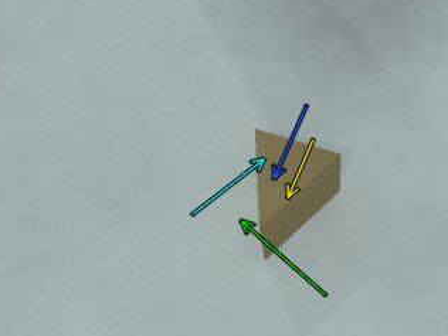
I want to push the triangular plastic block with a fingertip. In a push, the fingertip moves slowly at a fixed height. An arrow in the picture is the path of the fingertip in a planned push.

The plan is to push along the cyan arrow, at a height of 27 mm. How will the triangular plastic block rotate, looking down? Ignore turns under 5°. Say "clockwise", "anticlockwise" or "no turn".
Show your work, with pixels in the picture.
The push goes from (192, 214) to (263, 159).
In the picture, it goes mostly right.
The center of mass is at (286, 187). Projected to the push's height, it's at (285, 175).
The push's line passes above the center of mass.
Pushing right, above the center of mass, turns it clockwise.
Answer: clockwise
